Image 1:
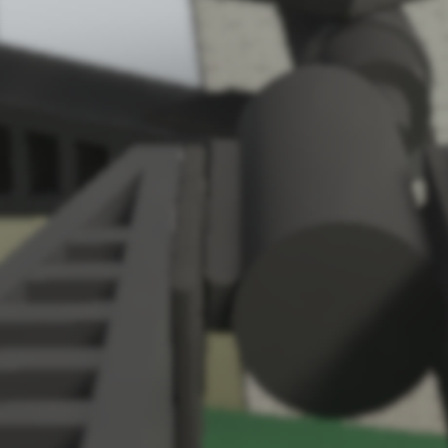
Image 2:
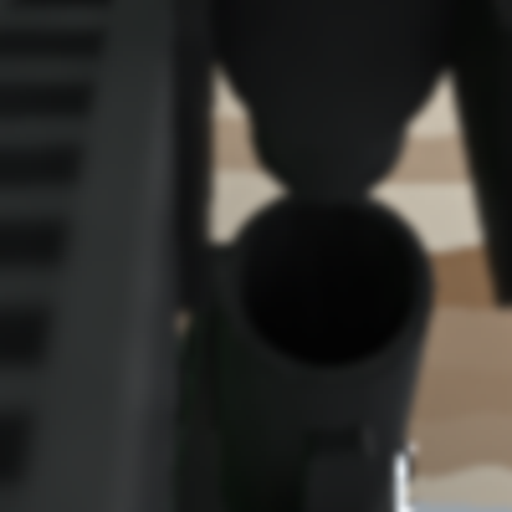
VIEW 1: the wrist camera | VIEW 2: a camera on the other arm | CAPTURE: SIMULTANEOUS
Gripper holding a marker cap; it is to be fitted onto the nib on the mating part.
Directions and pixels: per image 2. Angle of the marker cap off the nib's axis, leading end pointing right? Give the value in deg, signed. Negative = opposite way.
1
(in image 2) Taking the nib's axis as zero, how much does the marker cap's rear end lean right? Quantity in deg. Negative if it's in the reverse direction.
-1
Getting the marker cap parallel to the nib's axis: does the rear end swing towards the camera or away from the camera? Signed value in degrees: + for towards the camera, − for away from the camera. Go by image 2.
-2
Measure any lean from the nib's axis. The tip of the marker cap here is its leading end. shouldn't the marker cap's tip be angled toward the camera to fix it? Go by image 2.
yes
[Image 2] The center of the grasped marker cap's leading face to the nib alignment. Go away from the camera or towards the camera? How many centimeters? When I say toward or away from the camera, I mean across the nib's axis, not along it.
away, 0.7 cm
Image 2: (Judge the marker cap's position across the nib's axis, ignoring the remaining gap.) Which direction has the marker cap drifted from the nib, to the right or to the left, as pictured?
It has drifted to the right.
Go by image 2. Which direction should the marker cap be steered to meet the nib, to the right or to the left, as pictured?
It should be steered to the left.
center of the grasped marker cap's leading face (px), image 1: [317, 144]
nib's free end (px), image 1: [388, 136]
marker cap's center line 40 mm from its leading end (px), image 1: [336, 294]
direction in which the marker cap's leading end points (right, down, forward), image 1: [-0.03, -0.35, 0.94]
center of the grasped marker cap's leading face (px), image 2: [328, 282]
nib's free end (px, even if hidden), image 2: [325, 179]
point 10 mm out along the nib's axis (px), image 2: [322, 229]
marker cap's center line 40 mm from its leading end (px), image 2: [309, 456]
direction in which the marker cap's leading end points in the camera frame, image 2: [0.03, -0.48, -0.88]
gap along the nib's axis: 0.2 cm
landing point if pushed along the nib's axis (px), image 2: [328, 271]
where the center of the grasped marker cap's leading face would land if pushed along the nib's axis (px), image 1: [315, 137]
